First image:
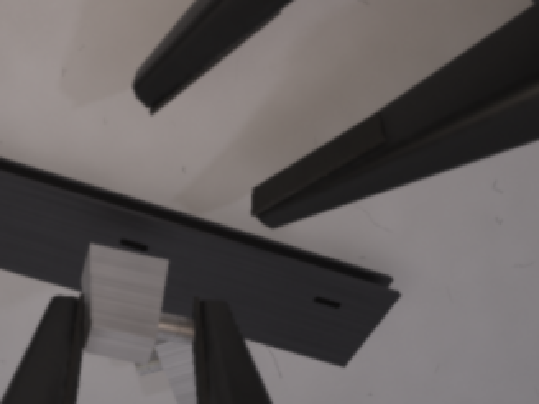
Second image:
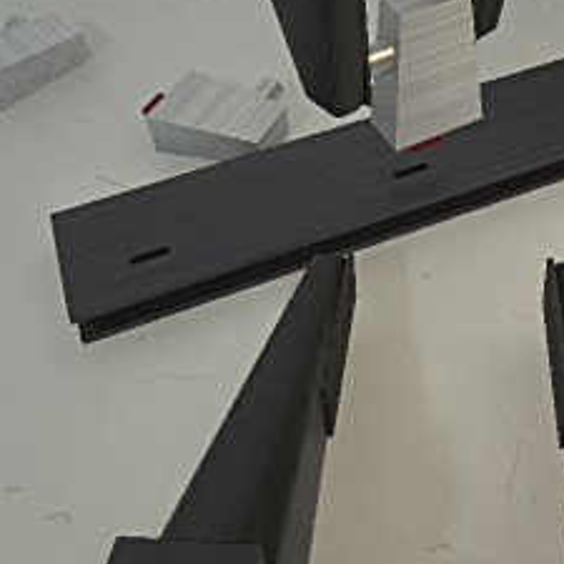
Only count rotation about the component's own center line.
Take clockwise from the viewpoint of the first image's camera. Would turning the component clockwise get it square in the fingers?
No
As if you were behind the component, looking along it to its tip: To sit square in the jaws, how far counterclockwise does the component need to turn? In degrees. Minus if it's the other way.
+13
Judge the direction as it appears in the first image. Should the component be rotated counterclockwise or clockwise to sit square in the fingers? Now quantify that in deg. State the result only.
Counterclockwise, 13°
